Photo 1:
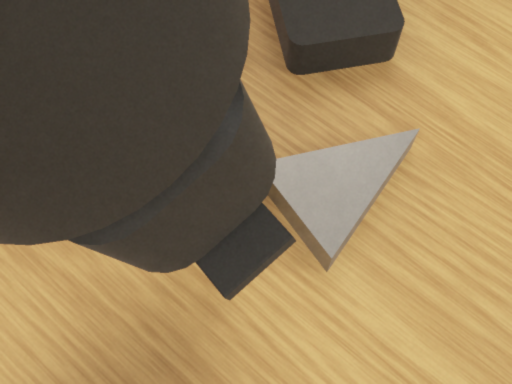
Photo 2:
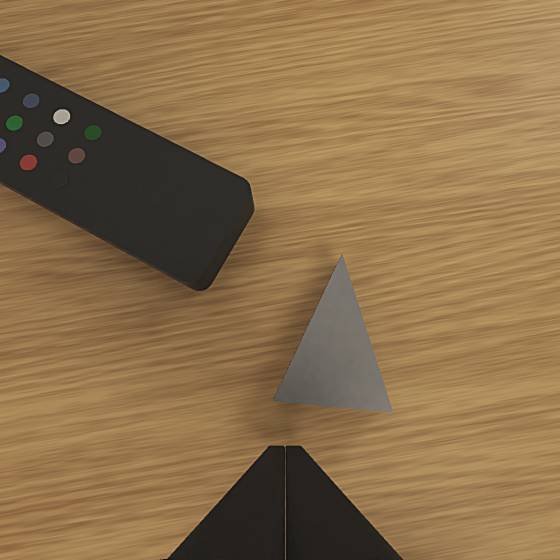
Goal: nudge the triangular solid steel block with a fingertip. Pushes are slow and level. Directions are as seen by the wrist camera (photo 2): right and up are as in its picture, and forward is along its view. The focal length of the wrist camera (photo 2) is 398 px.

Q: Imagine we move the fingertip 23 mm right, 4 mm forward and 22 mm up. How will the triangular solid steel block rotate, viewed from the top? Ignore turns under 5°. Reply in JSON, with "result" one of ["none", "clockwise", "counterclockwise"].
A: {"result": "counterclockwise"}

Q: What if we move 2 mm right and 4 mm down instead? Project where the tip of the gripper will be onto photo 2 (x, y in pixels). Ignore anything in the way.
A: [291, 458]

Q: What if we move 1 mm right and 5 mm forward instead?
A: [286, 444]
